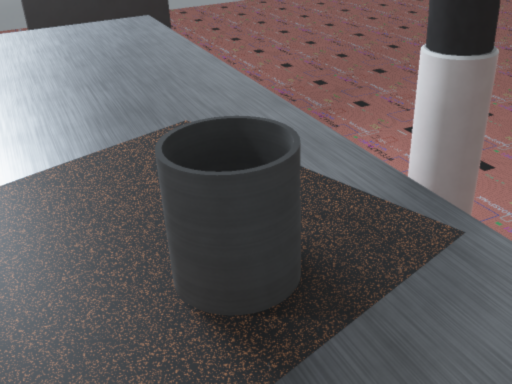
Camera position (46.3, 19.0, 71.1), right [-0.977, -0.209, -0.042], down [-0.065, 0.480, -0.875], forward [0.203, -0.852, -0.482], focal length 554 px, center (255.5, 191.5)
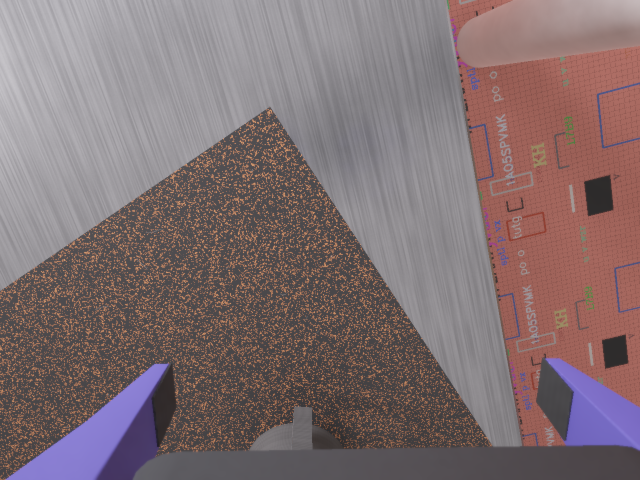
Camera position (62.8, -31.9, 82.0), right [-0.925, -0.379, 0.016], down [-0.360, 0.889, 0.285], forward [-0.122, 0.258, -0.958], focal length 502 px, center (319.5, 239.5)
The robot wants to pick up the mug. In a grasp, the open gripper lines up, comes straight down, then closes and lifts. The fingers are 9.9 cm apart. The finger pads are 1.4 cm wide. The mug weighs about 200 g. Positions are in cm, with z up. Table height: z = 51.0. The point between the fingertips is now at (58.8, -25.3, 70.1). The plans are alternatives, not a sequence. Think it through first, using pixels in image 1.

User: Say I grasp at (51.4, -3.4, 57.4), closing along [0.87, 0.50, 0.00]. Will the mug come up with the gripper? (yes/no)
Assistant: Open fingertips: (160, 232) and (355, 193)
Their height above the table: 6.4 cm
Way in: clear.
The fingers overlap it by 2.1 cm from their tips.
They only catch its edge, so the first finger pushes it aside.
Answer: no

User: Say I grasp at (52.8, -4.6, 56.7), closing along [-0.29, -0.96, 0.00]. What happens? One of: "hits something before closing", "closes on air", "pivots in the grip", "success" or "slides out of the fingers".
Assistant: Open fingertips: (184, 261) and (283, 169)
Their height above the table: 5.7 cm
Way in: a finger hits the mug at (272, 123).
Answer: hits something before closing

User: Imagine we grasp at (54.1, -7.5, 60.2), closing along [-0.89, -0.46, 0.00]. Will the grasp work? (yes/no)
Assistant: Open fingertips: (131, 134) and (313, 109)
Their height above the table: 9.2 cm
Way in: clear.
Between the pads: nothing. They close 0.8 cm short of it.
Answer: no
